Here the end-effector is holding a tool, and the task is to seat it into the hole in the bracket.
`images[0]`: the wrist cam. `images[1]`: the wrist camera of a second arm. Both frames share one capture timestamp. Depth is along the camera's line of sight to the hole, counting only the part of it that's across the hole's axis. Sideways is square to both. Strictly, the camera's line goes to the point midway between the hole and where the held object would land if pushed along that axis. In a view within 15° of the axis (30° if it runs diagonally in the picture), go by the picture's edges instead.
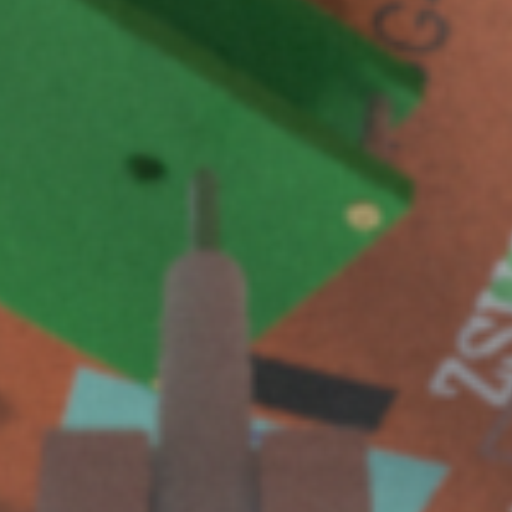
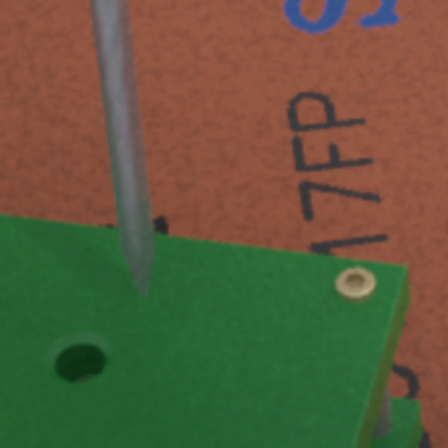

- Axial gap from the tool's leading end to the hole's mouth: 1.7 mm
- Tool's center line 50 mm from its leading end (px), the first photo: [204, 316]

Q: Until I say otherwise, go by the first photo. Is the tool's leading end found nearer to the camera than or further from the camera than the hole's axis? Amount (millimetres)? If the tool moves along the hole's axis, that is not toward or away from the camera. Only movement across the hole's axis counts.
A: Nearer, 7.2 mm

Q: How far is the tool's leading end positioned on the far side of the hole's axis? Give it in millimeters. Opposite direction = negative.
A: -7.2
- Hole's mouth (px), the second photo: [78, 357]
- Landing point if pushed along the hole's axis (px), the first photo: [206, 157]

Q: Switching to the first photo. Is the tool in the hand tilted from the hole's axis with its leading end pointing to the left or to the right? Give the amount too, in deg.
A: Left, 5.4°

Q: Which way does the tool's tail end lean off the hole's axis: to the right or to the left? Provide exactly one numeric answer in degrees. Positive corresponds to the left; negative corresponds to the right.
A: -5.4

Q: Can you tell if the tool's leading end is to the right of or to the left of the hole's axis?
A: Right

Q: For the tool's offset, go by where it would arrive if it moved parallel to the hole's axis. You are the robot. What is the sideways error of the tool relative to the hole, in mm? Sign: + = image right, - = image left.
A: +8.7 mm
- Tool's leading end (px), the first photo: [204, 164]
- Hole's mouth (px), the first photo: [144, 172]
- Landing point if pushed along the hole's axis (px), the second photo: [146, 305]

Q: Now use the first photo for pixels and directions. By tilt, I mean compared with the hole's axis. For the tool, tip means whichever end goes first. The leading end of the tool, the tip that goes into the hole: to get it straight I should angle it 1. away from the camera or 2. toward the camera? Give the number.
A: 2
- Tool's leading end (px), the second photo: [144, 296]
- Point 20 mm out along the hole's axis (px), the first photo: [115, 259]

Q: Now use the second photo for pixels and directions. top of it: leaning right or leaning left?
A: right

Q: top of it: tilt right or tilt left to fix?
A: left
